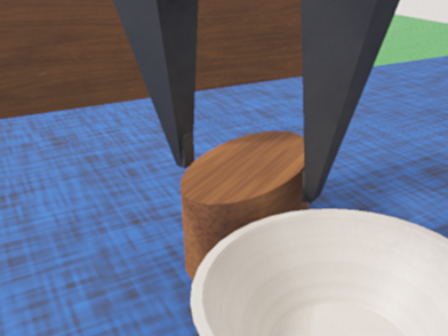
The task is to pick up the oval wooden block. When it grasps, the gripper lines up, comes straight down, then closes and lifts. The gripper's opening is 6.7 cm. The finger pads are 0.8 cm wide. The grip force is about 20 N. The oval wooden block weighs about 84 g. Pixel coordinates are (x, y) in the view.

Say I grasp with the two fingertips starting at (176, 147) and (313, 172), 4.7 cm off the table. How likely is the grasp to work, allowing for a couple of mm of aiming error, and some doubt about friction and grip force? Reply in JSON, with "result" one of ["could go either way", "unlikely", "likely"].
{"result": "unlikely"}
